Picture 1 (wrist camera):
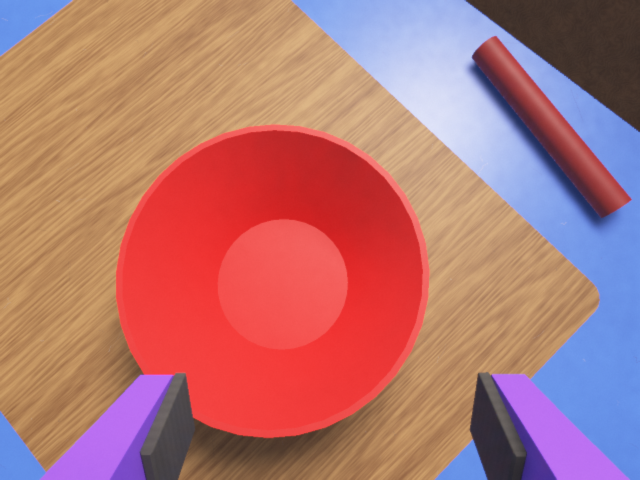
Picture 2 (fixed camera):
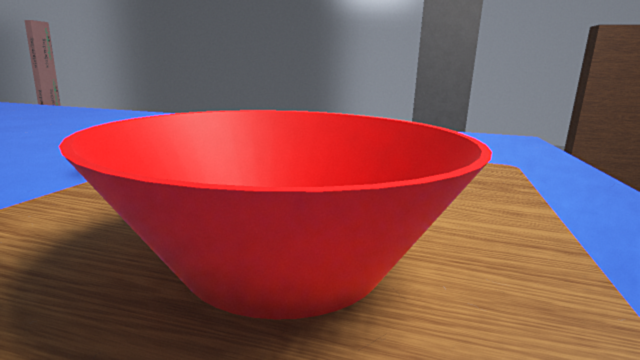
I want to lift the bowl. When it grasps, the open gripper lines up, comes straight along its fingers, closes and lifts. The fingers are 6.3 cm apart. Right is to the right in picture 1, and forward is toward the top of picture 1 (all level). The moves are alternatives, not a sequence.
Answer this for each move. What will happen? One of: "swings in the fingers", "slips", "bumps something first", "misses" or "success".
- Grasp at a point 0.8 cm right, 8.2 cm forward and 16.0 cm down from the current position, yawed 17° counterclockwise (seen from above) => bumps something first
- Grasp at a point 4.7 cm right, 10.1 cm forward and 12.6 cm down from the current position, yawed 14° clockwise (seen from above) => misses
